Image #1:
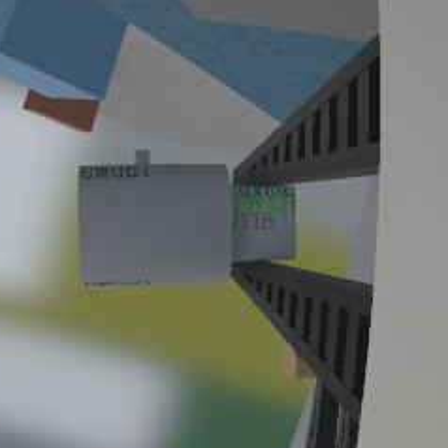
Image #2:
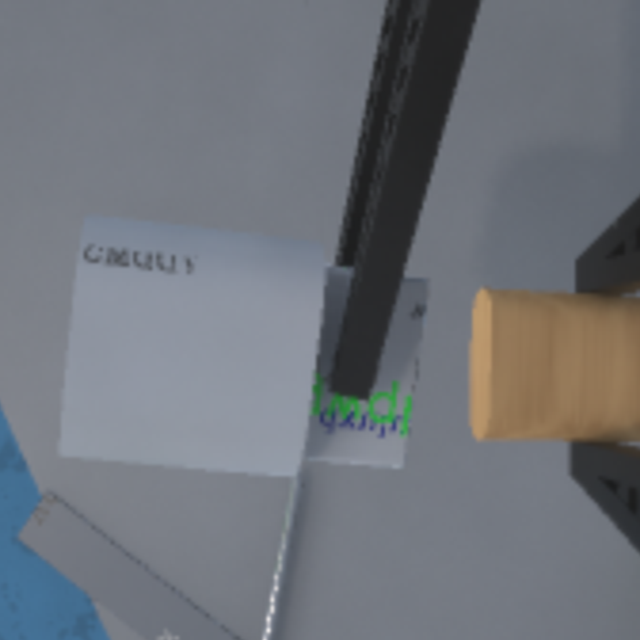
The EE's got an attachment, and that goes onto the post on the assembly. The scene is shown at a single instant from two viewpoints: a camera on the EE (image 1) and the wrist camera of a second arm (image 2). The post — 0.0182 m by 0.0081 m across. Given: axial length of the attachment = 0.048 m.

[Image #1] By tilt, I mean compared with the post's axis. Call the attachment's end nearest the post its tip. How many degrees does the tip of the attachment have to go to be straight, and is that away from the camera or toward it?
5°, toward the camera
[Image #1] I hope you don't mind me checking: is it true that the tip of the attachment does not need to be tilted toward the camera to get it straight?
No
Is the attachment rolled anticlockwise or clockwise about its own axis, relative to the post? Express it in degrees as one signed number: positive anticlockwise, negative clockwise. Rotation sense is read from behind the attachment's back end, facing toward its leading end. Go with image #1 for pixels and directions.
-6
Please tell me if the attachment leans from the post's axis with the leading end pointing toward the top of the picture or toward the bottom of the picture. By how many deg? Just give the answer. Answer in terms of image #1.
1 degree up
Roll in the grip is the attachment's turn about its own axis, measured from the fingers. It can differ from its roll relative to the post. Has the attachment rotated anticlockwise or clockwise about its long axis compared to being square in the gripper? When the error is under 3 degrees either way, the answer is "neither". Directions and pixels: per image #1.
neither
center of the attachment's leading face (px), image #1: [279, 222]
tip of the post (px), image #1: [288, 359]
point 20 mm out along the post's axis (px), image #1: [207, 362]
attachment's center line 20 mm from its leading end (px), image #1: [200, 223]
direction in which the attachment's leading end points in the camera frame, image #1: [0.99, -0.03, 0.10]
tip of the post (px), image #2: [480, 364]
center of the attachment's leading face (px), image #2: [403, 368]
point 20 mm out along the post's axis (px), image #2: [315, 360]
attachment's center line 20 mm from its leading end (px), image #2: [269, 353]
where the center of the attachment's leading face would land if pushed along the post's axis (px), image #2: [412, 368]
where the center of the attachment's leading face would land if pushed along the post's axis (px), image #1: [284, 222]
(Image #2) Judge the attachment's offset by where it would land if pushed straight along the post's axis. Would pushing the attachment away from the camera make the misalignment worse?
Yes
